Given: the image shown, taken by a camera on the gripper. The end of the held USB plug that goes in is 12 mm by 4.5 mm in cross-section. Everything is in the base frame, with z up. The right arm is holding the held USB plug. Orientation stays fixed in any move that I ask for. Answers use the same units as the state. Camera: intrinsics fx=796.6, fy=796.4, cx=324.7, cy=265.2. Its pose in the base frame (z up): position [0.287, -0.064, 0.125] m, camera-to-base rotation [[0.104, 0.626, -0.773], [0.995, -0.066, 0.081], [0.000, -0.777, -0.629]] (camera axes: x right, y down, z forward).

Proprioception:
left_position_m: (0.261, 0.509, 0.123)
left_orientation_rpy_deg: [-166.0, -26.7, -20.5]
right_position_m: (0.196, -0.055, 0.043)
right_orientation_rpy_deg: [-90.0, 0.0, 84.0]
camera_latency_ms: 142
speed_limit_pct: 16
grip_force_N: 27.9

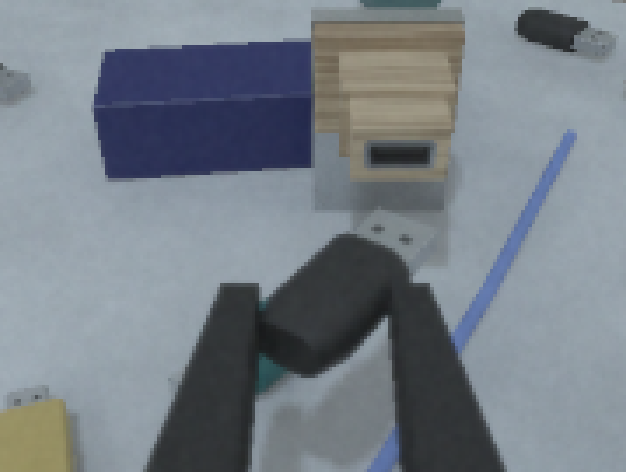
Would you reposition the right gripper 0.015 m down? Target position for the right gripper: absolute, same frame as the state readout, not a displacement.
(0.196, -0.055, 0.028)
